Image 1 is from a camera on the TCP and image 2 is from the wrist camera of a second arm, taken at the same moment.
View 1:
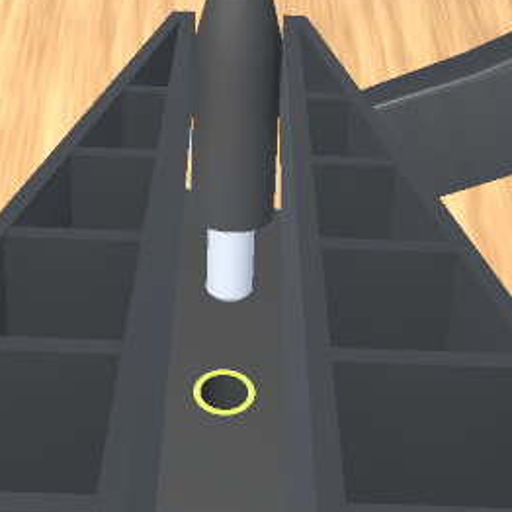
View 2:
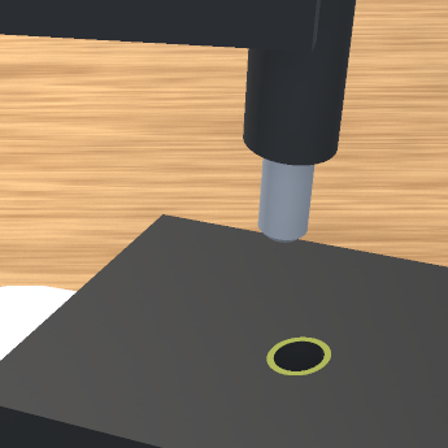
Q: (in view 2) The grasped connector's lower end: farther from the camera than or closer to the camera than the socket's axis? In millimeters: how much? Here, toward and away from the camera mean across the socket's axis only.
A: 0.0 mm
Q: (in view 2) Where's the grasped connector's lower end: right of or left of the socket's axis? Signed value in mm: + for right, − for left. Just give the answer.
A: -0.1
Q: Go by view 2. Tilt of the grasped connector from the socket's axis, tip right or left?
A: left
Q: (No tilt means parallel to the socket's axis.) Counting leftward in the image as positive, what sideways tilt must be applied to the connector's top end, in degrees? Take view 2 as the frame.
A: 11°
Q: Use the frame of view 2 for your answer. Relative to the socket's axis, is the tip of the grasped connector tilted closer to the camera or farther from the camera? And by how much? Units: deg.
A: 2° farther
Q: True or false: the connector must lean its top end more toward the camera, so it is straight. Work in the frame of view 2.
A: False
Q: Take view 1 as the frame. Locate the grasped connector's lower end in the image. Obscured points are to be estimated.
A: (229, 293)
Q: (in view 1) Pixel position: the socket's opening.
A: (224, 392)
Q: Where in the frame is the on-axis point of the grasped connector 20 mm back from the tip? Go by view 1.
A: (234, 143)
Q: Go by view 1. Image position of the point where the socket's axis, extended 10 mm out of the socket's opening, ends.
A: (227, 334)
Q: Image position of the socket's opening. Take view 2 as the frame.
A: (299, 356)
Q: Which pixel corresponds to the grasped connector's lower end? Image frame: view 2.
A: (282, 233)
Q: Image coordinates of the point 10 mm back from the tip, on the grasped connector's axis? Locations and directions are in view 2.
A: (289, 150)
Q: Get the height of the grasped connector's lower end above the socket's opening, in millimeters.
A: 16.9
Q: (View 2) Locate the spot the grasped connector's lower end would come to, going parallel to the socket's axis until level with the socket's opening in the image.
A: (298, 356)
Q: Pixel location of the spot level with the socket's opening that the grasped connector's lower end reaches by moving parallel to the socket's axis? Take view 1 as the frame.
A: (224, 392)
